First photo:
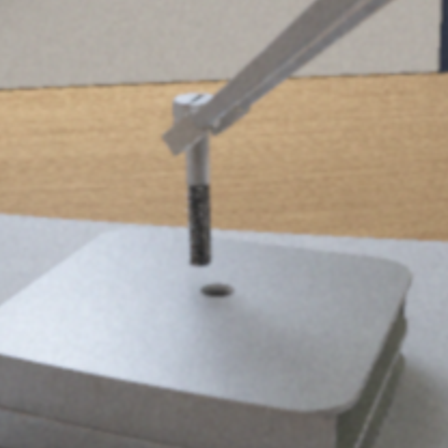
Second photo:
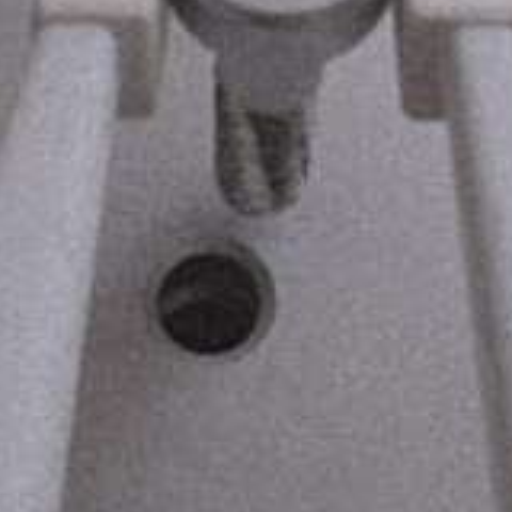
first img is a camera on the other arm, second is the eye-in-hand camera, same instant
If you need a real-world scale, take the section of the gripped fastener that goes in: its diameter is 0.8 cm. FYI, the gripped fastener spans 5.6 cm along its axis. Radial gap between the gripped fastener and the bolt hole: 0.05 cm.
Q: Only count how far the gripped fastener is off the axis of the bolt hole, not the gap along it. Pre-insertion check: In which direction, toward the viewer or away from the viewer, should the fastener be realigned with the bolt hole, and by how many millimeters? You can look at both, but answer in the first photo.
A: Toward the viewer, 8.4 mm
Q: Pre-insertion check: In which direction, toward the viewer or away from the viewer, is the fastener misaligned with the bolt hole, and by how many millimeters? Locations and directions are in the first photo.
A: Away from the viewer, 8.4 mm
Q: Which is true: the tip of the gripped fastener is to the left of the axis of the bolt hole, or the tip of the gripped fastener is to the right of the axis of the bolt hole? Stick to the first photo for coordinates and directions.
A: left
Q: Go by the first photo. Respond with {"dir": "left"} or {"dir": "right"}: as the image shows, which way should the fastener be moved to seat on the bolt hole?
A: {"dir": "right"}
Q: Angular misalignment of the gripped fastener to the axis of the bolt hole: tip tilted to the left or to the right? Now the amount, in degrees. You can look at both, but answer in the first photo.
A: right, 1°
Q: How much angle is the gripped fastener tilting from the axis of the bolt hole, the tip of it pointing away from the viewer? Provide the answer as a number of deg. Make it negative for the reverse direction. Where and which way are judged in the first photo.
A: 2
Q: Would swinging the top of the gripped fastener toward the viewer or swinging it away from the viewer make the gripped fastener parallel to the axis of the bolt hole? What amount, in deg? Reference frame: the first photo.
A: away, 2°
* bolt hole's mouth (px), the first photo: (217, 290)
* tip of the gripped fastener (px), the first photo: (200, 262)
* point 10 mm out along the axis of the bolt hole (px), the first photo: (217, 261)
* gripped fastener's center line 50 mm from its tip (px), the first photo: (197, 116)
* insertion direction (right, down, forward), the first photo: [-0.01, 0.97, 0.23]
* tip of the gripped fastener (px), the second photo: (260, 175)
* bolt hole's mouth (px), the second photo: (209, 300)
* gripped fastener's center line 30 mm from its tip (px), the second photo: (270, 54)
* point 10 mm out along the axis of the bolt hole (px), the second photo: (214, 271)
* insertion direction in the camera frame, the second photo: [-0.10, 0.37, 0.92]
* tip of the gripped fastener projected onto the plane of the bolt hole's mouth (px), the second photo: (256, 195)
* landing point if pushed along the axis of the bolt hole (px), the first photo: (200, 280)
